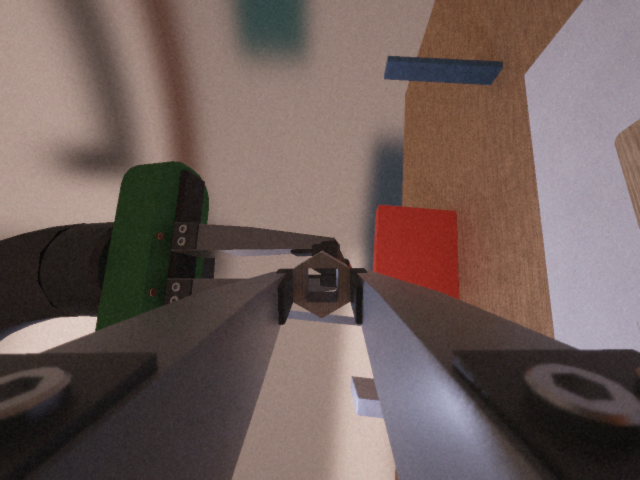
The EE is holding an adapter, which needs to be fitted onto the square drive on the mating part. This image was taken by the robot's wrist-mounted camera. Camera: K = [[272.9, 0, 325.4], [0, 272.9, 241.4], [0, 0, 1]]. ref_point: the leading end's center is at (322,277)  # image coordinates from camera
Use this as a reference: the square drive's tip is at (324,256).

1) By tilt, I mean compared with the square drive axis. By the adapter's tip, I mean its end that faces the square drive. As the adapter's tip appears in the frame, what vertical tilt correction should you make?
Tip tilted down

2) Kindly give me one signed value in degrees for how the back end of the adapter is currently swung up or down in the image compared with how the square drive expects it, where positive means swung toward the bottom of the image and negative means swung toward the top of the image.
+12°

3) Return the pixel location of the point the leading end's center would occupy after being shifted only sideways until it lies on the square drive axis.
(323,255)

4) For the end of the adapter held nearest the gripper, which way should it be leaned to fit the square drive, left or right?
left

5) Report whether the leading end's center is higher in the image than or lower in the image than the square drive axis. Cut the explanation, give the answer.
Lower

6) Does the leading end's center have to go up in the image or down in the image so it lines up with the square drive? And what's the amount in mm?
Up, 10.4 mm

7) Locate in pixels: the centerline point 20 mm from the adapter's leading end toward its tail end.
(321,284)

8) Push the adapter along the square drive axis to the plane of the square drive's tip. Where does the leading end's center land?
(323,278)

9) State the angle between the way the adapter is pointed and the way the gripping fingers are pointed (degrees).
6 degrees

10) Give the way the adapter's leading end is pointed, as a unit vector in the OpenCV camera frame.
[0.00, 0.00, 1.00]

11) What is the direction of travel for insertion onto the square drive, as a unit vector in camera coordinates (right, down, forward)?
[0.15, 0.21, 0.97]

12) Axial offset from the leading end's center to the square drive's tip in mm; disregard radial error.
Unclear from nearly end-on: roughly 0 to 11 mm. A side view would settle it.

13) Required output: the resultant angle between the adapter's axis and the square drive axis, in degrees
15 degrees
